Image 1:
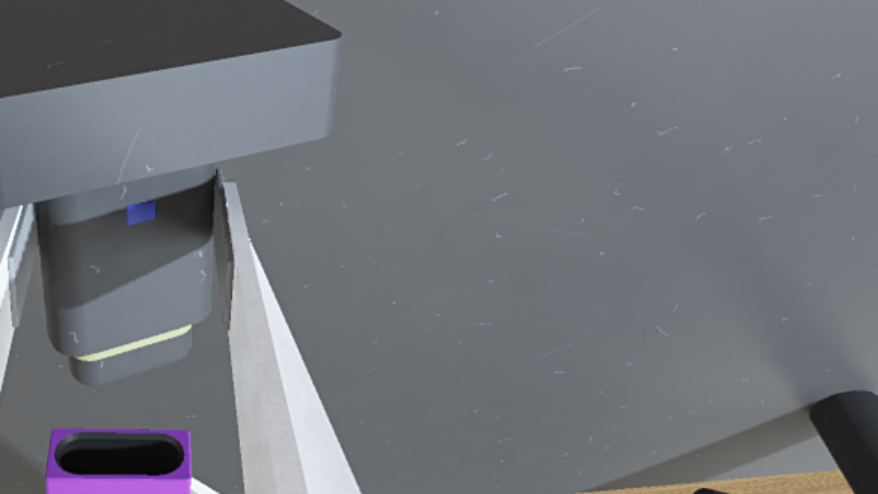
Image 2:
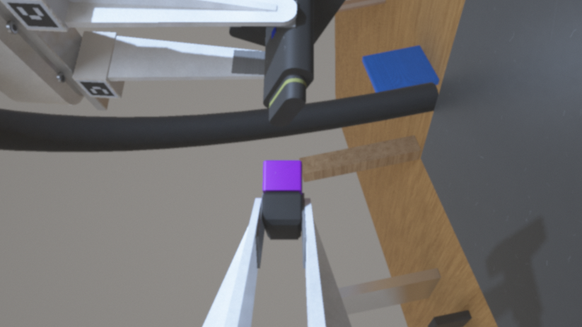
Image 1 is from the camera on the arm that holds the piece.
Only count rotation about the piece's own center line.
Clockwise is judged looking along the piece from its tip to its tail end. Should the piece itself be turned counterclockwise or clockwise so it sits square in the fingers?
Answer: counterclockwise
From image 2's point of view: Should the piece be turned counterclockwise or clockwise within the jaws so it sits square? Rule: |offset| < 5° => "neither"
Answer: counterclockwise
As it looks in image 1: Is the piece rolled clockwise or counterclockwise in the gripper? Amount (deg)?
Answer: counterclockwise, 24°
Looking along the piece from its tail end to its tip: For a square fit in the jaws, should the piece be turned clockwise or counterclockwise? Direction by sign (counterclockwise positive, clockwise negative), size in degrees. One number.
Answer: -24
